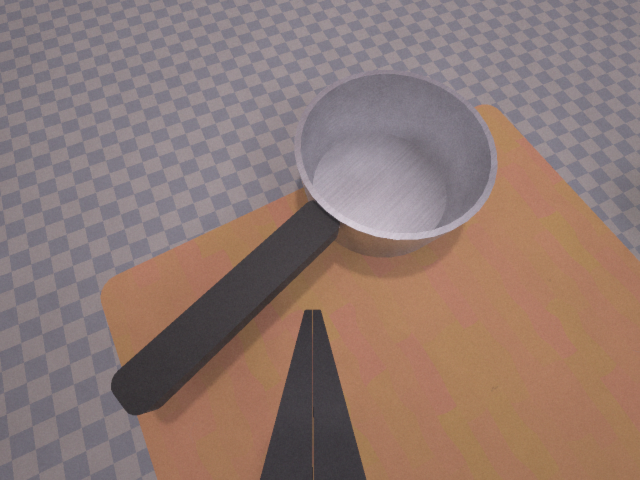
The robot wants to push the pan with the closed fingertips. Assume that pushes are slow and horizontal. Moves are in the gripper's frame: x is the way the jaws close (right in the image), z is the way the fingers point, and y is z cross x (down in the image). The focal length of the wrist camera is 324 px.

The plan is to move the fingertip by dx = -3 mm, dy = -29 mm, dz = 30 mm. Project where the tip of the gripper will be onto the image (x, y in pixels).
(306, 234)

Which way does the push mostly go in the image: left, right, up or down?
up

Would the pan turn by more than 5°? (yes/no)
yes
